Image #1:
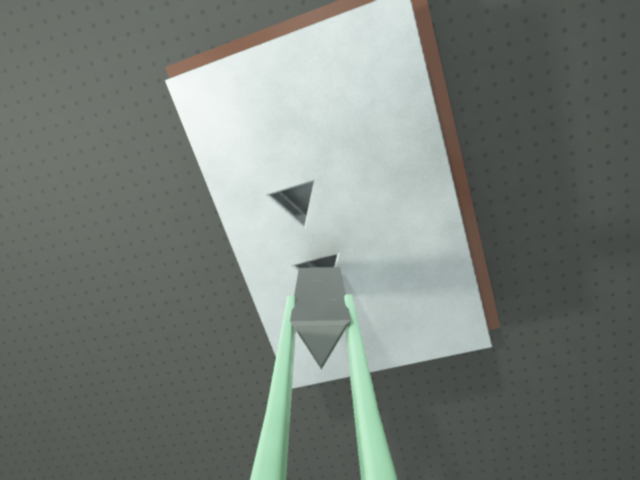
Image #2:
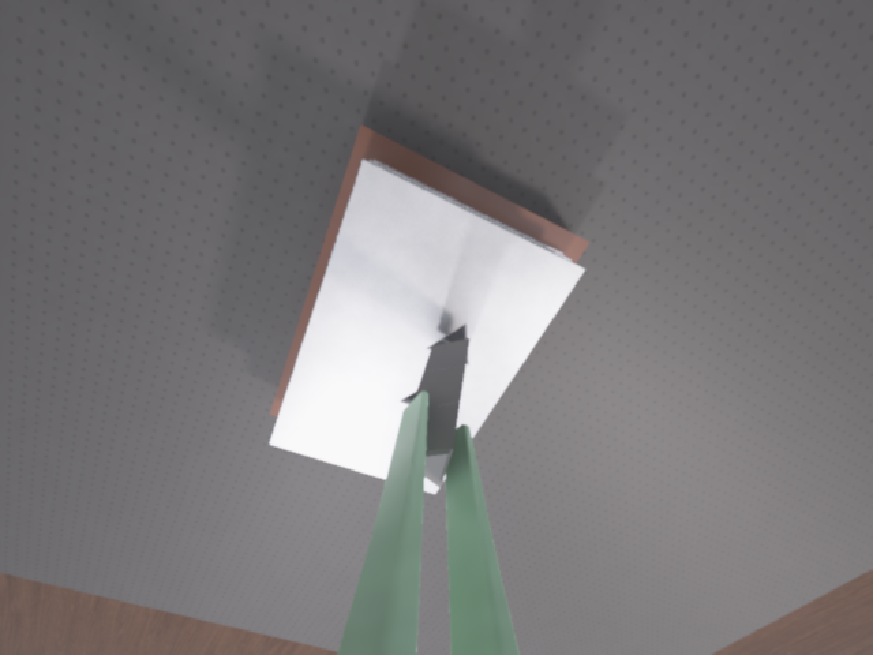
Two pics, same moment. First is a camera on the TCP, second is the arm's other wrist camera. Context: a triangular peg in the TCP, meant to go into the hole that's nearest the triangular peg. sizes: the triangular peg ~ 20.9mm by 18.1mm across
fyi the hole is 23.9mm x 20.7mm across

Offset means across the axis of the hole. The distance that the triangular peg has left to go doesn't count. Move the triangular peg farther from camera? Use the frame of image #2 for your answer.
Yes

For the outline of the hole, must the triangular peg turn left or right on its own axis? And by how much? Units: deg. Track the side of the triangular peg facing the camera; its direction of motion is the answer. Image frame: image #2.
left, 17°

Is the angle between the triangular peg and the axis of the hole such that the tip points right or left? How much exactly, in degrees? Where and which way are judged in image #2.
right, 10°

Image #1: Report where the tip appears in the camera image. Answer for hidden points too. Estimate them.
[319, 278]

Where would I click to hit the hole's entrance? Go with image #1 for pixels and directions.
[319, 272]

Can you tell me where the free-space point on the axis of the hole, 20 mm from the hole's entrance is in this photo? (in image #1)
[315, 288]

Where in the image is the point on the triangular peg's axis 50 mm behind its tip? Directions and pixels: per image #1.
[320, 313]

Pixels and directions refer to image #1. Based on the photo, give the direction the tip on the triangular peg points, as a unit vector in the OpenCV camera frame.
[-0.01, -0.19, 0.98]

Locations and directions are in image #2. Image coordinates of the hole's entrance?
[453, 345]

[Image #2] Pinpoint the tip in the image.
[454, 350]

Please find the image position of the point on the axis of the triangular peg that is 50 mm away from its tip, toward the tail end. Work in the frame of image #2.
[439, 416]

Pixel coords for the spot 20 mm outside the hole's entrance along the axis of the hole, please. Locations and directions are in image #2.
[456, 365]

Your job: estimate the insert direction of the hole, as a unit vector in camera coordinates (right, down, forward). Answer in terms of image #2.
[-0.01, -0.44, 0.90]

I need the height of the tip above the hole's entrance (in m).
0.0067 m

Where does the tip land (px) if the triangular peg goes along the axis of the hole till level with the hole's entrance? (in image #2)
[453, 344]

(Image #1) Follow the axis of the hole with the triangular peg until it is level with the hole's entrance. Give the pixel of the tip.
[321, 273]
